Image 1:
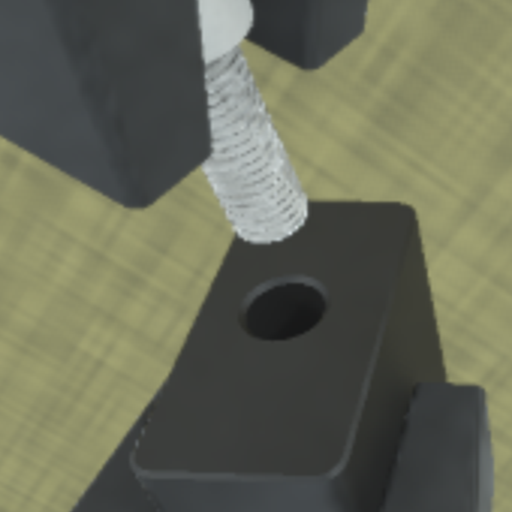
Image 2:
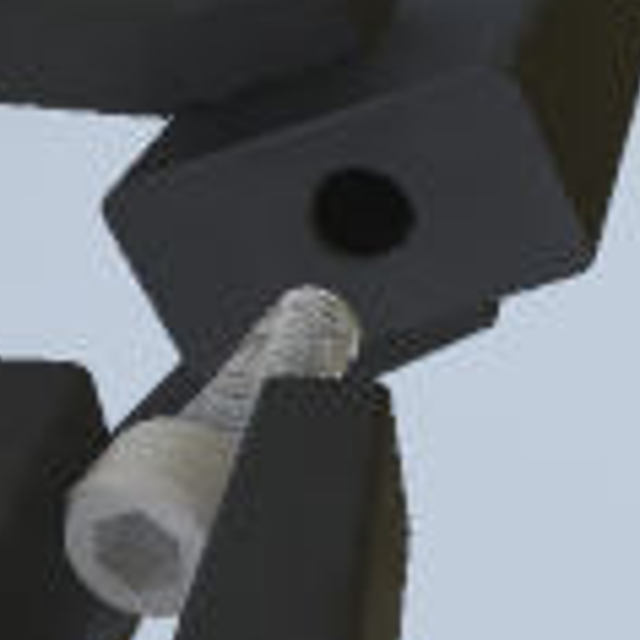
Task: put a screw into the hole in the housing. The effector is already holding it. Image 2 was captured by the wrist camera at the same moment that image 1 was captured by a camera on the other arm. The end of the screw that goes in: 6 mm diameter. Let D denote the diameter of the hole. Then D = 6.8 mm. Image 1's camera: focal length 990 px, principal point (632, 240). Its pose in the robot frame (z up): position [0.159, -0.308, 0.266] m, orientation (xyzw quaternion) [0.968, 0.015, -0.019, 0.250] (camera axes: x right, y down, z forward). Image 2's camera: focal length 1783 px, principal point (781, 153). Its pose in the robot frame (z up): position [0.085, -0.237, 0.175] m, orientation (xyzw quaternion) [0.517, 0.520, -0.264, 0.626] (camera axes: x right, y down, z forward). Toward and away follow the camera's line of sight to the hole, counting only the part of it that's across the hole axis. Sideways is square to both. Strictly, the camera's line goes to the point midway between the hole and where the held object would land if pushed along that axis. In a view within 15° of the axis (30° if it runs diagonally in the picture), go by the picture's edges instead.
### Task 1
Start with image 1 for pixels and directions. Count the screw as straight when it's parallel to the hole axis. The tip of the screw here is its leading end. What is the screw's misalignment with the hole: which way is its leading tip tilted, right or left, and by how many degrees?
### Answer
Right, 6 degrees
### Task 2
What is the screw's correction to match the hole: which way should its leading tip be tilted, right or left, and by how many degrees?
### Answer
Left, 6 degrees
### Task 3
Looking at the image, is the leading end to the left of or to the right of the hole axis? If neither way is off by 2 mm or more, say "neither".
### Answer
neither
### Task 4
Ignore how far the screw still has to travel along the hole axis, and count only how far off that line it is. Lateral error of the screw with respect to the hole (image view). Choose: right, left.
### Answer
Right
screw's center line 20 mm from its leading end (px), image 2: (172, 509)
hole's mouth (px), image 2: (360, 217)
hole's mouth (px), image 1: (284, 307)
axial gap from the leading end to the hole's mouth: 11.5 mm
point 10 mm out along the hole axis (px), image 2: (321, 287)
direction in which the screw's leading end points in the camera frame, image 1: [0.04, 0.64, 0.76]
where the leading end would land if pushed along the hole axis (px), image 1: (303, 314)
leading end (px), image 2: (317, 327)
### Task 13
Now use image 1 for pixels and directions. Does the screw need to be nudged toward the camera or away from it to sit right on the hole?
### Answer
Away from it
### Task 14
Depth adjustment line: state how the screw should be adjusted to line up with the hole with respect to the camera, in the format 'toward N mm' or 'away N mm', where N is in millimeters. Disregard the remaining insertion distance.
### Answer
away 1.6 mm
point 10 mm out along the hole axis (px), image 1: (255, 222)
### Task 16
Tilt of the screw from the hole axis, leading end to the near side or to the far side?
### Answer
far side
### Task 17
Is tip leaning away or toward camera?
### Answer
away
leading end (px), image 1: (271, 216)
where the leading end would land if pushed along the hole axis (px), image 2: (361, 243)
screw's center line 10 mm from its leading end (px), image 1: (226, 123)
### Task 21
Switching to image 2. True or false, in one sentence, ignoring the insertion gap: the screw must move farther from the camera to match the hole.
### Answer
False, it must not move farther from the camera.
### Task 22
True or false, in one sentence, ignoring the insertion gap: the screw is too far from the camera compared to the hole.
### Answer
True, it is too far from the camera.
